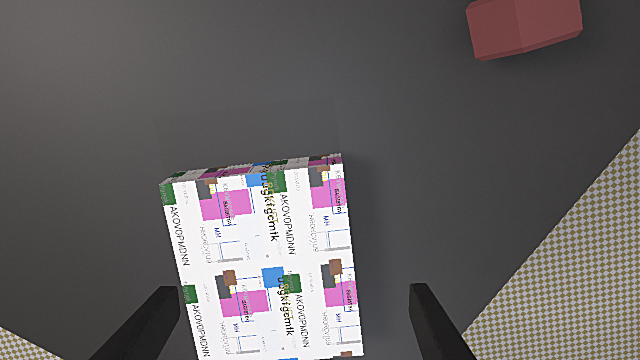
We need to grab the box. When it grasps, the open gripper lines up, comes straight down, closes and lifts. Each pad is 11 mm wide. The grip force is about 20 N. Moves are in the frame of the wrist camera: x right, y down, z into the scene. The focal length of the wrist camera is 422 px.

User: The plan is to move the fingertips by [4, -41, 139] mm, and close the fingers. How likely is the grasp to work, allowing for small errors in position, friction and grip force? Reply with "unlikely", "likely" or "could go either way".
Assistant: unlikely
